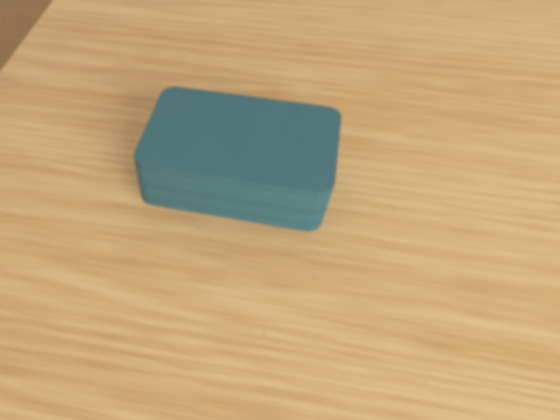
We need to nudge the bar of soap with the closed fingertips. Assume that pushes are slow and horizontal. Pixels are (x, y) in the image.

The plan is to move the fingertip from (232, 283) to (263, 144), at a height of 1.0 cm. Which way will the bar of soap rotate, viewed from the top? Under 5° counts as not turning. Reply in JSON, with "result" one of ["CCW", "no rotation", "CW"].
{"result": "CCW"}
